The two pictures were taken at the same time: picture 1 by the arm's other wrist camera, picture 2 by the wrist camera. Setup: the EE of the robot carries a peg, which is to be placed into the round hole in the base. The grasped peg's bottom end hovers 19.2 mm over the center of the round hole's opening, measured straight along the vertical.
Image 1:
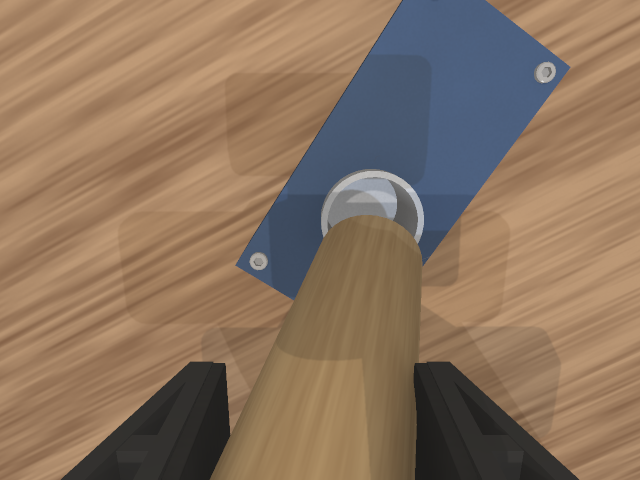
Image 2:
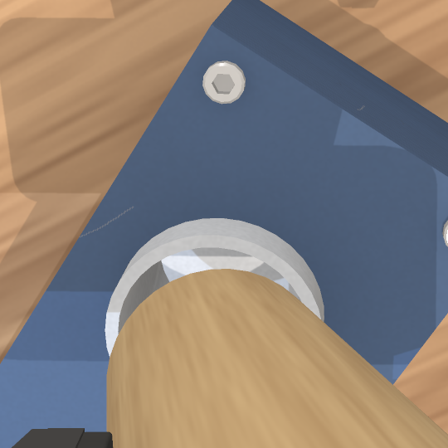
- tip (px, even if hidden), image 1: (370, 257)
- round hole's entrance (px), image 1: (372, 222)
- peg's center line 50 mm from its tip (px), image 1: (329, 425)
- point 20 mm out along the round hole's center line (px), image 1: (383, 238)
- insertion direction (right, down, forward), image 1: [-0.02, -0.24, 0.97]
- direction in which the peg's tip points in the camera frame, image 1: [0.23, -0.47, 0.85]
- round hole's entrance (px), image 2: (214, 336)
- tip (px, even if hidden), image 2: (217, 374)
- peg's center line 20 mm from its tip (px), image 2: (241, 427)
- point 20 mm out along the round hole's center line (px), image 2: (192, 416)
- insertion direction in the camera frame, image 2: [0.02, -0.29, 0.96]
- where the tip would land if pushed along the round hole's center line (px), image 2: (235, 303)
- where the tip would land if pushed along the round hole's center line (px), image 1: (361, 239)

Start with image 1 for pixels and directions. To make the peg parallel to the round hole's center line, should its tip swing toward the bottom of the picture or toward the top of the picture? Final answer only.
down

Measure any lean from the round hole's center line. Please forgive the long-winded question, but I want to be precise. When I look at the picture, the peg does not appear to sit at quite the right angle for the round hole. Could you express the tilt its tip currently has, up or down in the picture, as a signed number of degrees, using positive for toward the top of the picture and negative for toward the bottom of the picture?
+14°

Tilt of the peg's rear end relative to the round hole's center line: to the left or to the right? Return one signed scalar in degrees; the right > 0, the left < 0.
-14

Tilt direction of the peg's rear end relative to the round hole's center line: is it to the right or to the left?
left

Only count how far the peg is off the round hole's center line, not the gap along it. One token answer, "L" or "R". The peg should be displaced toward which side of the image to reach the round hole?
R

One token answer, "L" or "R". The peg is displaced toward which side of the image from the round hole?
L

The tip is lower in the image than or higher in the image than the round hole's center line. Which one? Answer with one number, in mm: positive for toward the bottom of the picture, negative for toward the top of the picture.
5

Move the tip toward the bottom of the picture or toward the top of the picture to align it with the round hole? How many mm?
up, 5 mm
